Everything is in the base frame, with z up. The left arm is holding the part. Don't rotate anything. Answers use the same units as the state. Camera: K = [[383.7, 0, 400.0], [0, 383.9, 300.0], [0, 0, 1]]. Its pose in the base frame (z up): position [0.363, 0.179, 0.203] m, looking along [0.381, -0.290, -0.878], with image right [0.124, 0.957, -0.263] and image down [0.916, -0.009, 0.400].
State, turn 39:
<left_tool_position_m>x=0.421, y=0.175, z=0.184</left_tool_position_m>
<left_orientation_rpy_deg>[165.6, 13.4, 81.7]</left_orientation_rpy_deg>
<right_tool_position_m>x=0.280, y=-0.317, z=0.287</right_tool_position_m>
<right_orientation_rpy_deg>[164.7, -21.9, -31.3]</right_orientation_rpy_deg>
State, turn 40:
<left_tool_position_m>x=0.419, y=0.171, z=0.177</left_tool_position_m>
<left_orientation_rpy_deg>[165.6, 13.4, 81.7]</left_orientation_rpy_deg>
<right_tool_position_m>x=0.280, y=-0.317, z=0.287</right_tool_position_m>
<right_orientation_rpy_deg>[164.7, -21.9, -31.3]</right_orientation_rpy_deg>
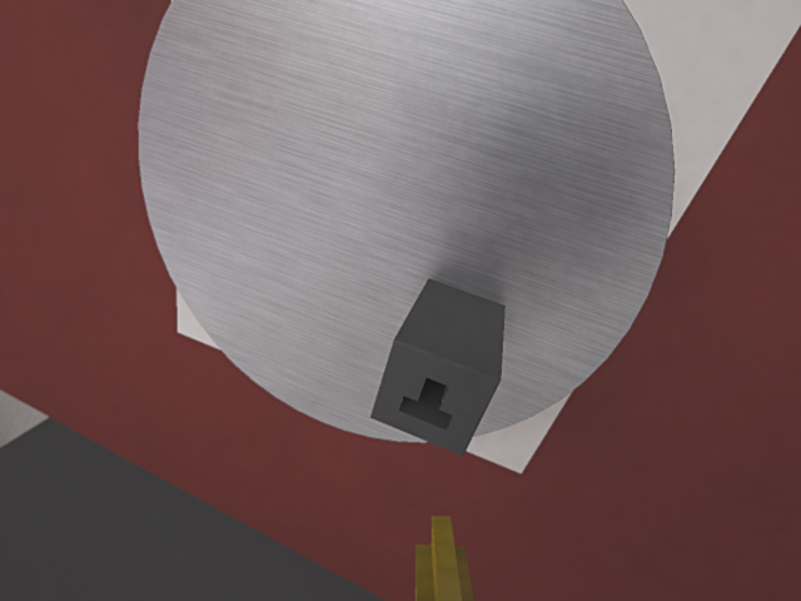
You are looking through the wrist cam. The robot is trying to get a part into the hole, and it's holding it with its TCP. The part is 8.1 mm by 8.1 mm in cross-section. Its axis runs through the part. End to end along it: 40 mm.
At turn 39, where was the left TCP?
x=0.421, y=0.175, z=0.184
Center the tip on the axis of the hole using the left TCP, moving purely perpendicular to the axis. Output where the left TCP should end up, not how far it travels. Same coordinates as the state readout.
x=0.400, y=0.169, z=0.177
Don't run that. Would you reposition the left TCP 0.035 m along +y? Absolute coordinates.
x=0.419, y=0.206, z=0.177
